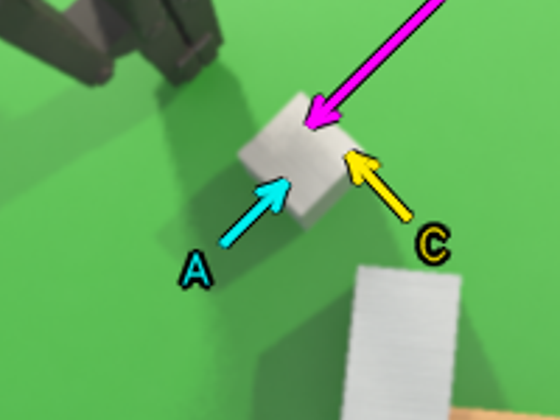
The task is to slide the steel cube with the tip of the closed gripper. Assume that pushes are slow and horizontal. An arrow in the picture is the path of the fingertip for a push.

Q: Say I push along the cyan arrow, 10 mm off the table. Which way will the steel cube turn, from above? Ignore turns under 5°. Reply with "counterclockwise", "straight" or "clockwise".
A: straight
